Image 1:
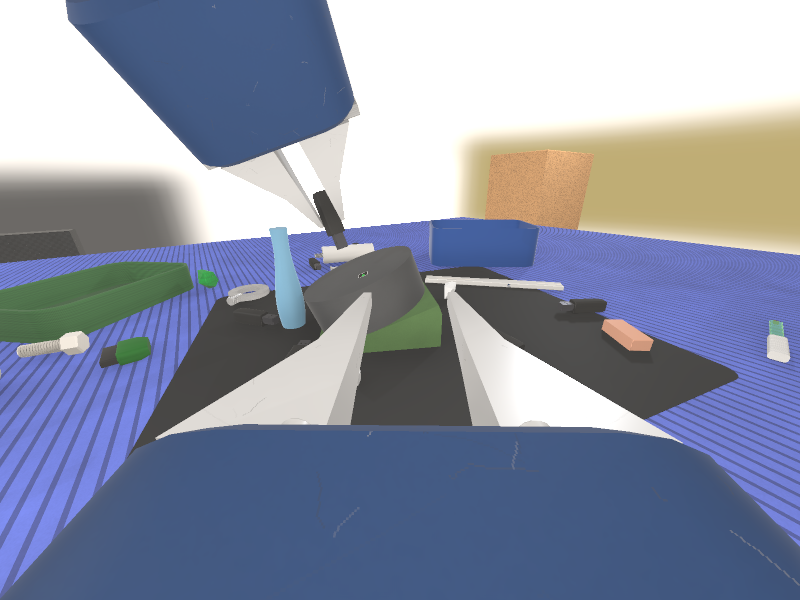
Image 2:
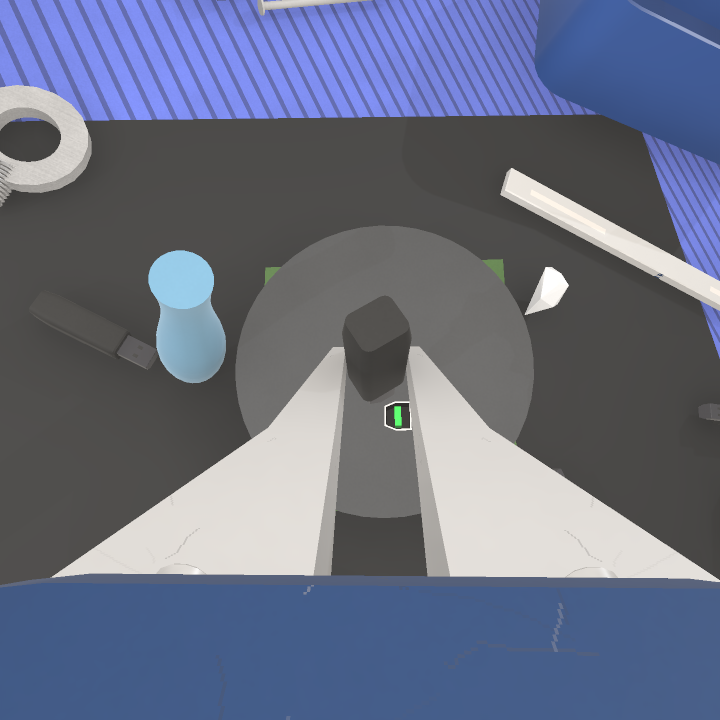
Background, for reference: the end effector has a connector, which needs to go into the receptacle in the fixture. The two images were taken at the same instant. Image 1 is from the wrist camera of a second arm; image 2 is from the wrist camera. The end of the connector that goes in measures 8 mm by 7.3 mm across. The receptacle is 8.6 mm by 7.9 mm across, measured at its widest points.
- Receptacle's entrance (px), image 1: (362, 274)
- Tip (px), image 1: (342, 248)
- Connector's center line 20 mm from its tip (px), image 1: (332, 224)
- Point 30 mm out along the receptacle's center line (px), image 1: (347, 241)
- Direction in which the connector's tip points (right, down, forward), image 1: [0.33, 0.91, 0.26]
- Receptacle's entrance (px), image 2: (397, 415)
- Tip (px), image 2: (375, 389)
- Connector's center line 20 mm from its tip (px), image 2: (376, 365)
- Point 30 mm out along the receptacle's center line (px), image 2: (398, 404)
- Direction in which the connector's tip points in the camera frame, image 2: [0.03, 0.35, 0.94]
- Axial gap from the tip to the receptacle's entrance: 25.5 mm
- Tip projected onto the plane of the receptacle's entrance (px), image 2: (378, 401)
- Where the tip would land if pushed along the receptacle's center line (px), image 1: (355, 275)
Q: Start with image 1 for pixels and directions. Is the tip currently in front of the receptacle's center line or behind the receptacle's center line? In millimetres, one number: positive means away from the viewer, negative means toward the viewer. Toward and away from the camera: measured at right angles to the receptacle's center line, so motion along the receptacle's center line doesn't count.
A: +5.7
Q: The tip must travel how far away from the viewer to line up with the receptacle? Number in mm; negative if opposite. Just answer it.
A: -5.7
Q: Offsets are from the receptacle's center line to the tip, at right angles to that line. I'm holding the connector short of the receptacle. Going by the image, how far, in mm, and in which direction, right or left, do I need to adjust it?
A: 5.6 mm, right
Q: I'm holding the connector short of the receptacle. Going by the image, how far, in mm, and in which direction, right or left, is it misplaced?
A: 5.6 mm, left
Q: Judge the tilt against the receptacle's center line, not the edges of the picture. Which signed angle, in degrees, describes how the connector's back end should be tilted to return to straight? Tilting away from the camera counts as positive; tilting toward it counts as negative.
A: -8°
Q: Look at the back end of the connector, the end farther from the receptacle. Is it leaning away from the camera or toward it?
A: Away
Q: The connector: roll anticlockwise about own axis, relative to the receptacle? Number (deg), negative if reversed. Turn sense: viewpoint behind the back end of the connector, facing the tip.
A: +31
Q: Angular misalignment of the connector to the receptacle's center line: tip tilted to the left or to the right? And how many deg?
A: Left, 4°
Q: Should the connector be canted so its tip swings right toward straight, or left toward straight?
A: Right
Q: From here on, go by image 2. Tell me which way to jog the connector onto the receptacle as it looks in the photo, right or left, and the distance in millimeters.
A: Right, 6.3 millimeters
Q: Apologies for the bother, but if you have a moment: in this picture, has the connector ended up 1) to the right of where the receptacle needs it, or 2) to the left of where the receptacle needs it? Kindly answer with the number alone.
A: 2
